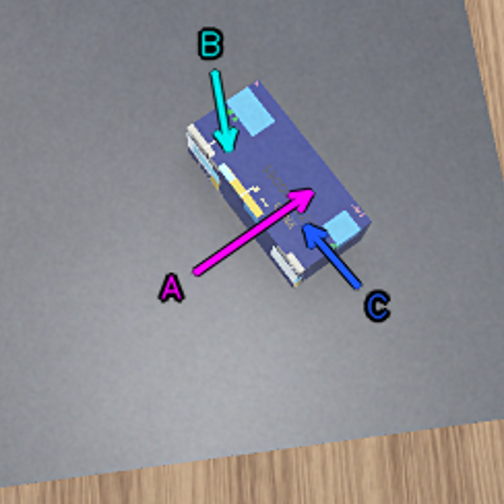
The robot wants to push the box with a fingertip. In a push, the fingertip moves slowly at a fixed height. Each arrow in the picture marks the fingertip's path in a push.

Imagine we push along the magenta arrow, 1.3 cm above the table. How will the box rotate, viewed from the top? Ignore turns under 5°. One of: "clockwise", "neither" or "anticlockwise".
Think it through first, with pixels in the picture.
The push goes from (196, 271) to (309, 193).
In the picture, it goes mostly right.
The center of mass is at (275, 184).
The push's line passes below the center of mass.
Pushing right, below the center of mass, turns it counterclockwise.
Answer: anticlockwise
